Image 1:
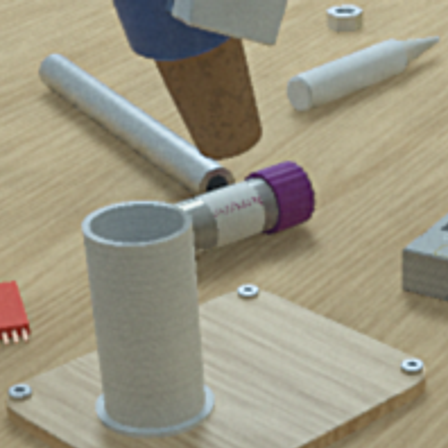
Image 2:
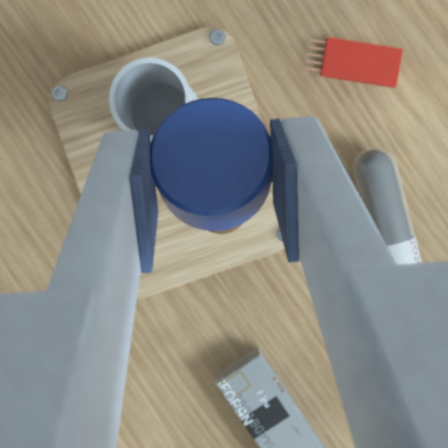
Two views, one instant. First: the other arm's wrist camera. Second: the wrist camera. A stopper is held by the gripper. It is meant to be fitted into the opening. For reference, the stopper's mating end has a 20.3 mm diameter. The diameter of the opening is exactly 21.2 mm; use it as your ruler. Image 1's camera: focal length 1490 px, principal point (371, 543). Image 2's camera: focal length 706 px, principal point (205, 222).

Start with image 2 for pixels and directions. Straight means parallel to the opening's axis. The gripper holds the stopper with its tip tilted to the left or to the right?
The tip is tilted to the right.
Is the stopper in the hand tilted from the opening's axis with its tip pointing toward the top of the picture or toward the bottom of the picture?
down
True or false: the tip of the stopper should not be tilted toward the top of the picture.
False
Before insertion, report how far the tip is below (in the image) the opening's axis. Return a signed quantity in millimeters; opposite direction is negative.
+31.4
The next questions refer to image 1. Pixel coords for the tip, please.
(230, 140)
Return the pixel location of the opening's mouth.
(137, 222)
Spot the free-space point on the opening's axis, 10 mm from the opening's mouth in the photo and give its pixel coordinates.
(132, 179)
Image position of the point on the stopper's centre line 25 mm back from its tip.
(196, 45)
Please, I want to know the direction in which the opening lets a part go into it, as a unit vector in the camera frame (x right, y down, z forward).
[0.00, 0.81, 0.58]
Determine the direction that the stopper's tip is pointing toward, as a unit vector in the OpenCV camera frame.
[0.24, 0.66, 0.71]
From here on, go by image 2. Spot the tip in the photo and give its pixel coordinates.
(221, 206)
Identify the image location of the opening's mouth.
(149, 99)
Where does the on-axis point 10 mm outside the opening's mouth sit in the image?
(146, 95)
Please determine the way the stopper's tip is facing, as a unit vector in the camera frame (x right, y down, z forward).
[0.08, 0.24, 0.97]
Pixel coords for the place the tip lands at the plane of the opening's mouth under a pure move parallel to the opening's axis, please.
(220, 205)
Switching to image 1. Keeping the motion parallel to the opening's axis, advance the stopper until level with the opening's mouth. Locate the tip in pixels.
(231, 165)
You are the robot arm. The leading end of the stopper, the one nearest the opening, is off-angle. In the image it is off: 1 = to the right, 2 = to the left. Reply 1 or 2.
1
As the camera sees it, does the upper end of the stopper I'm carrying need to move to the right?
Yes
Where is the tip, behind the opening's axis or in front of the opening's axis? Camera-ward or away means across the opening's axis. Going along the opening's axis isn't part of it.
behind
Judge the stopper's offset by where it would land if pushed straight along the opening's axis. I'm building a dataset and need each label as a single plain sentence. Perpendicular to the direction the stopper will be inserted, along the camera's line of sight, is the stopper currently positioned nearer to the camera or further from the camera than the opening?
It is positioned further from the camera.
